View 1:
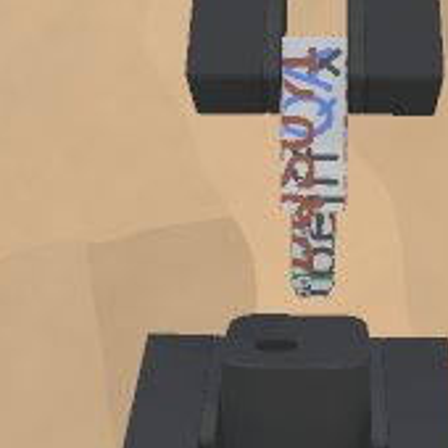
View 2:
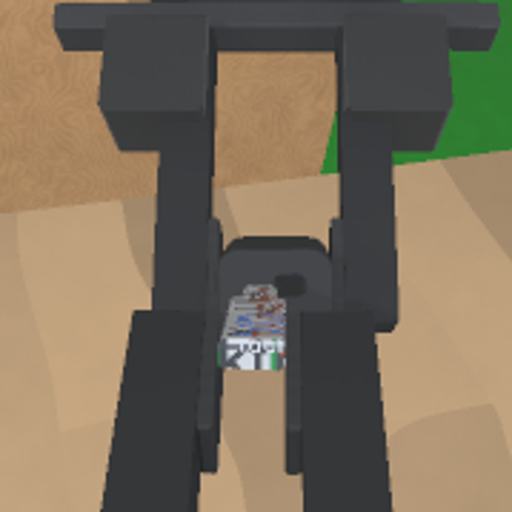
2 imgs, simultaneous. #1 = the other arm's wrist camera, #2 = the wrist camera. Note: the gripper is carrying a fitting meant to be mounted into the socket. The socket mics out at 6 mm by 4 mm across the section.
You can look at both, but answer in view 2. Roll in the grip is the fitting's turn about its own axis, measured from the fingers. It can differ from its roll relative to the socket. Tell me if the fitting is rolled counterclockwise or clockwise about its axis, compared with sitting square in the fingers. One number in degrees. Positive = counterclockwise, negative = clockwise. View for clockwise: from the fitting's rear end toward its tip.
-2.2
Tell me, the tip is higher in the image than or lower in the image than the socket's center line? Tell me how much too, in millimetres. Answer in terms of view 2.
0 mm
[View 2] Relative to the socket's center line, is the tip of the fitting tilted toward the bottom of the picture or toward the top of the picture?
up
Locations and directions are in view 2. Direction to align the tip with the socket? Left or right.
right
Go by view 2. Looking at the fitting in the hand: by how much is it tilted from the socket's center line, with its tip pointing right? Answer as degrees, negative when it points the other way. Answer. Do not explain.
0.4
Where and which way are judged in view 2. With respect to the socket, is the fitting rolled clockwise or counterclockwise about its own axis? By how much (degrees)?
clockwise, 2.2 degrees
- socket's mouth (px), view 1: (276, 345)
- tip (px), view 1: (312, 295)
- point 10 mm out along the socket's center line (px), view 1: (275, 275)
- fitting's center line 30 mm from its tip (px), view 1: (315, 63)
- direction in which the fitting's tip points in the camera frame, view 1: [-0.01, 0.99, 0.12]
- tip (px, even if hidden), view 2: (260, 292)
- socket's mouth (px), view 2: (290, 285)
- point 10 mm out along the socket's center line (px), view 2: (290, 296)
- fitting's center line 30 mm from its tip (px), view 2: (252, 346)
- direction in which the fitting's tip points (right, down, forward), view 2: [0.00, -0.05, 1.00]
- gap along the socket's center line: 7 mm
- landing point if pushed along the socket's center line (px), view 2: (261, 284)
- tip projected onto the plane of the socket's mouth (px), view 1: (312, 346)
